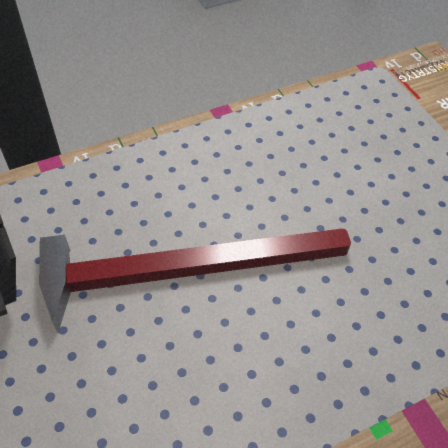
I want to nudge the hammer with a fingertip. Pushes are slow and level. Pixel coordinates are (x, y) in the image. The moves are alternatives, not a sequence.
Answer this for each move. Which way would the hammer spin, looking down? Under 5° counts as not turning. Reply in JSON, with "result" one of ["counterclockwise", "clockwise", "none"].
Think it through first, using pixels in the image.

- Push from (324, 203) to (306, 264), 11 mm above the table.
Center of mass: (81, 272)
Looking along the push, its line passes 169 mm left of the center of mass.
Pushing on the left turns it clockwise.
Answer: {"result": "clockwise"}

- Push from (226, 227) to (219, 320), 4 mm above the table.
Center of mass: (81, 272)
Looking along the push, its line passes 113 mm left of the center of mass.
Pushing on the left turns it clockwise.
Answer: {"result": "clockwise"}
